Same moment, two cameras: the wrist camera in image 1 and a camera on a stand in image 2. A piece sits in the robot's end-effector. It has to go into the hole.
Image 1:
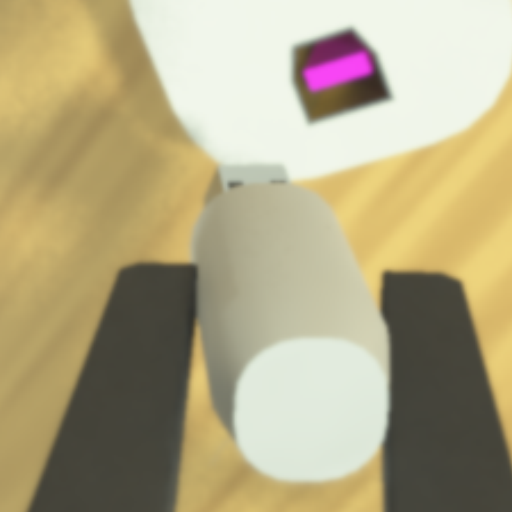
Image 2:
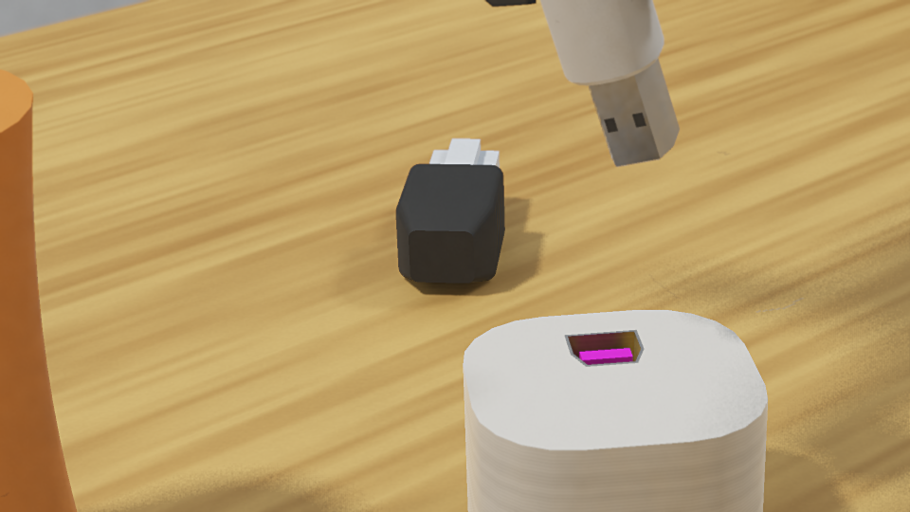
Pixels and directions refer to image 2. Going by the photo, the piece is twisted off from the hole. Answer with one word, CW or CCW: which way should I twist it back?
CCW
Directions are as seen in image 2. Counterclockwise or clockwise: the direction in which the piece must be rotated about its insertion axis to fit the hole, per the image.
counterclockwise
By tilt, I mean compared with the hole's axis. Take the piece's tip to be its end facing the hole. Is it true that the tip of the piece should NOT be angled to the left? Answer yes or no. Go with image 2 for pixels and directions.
no
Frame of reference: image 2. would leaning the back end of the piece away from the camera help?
yes
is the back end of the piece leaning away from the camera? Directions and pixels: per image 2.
no
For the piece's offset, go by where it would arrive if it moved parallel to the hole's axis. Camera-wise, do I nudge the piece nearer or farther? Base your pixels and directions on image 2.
nearer
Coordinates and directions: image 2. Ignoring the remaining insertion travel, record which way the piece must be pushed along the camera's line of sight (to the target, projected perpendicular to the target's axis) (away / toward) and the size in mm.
Toward, 1.5 mm
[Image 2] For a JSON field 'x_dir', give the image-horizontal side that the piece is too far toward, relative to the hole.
right
